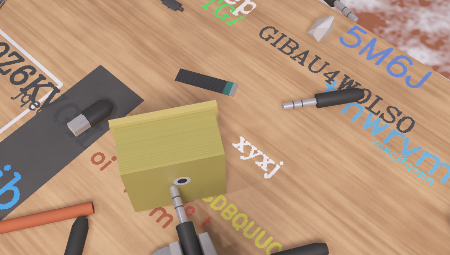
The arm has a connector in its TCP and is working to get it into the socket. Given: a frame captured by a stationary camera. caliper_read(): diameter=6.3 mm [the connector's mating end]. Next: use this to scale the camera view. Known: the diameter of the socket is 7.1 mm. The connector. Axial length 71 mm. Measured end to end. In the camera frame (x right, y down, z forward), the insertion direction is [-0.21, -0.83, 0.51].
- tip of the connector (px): (172, 186)
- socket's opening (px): (182, 181)
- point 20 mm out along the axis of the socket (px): (187, 206)
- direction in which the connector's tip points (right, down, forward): [-0.31, -0.85, 0.42]
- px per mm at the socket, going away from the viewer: 0.6
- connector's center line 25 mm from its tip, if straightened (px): (178, 217)
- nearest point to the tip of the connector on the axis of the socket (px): (182, 181)
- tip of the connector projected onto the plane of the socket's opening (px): (172, 185)
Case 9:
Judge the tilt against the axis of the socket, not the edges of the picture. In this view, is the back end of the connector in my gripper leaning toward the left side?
No
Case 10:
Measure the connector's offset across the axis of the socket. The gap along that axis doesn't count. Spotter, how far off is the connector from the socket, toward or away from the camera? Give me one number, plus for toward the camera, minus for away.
-4.1 mm
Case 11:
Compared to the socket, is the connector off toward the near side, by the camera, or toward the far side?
Toward the far side, 4.1 mm.
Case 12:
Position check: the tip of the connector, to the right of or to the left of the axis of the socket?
left
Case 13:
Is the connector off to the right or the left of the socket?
It's off to the left.
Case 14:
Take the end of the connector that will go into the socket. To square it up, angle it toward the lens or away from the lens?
Away from the lens
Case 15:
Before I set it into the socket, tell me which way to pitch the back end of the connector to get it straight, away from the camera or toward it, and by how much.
Toward the camera by 6°
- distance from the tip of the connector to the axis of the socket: 8.4 mm
